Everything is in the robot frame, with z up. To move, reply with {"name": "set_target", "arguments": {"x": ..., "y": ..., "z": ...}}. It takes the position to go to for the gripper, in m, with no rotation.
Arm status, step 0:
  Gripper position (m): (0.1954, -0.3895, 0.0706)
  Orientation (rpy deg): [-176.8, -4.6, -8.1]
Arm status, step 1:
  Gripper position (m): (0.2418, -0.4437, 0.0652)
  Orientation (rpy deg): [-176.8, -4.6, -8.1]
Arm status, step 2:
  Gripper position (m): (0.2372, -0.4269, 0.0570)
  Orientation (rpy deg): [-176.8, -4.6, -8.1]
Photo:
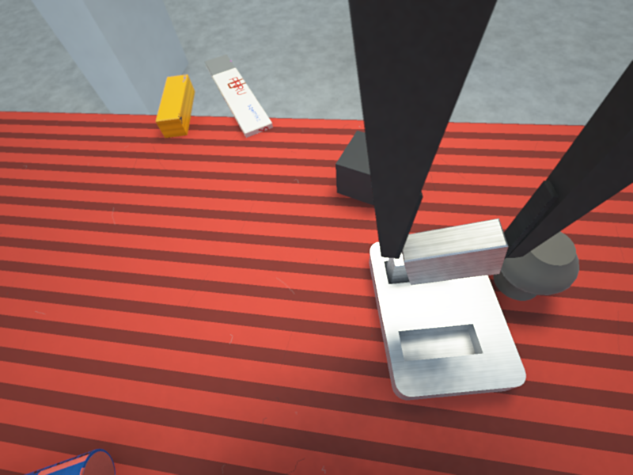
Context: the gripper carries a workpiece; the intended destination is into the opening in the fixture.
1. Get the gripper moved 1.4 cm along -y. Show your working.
Now at (0.2372, -0.4269, 0.0570)
Move by (0.0000, -0.0140, 0.0000)
x: 0.2372 + 0.0000 = 0.2372
y: -0.4269 - 0.0140 = -0.4409
z: 0.0570 + 0.0000 = 0.0570
Final answer: {"name": "set_target", "arguments": {"x": 0.2372, "y": -0.4409, "z": 0.0570}}
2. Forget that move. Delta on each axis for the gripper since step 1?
(-0.0046, 0.0168, -0.0082)
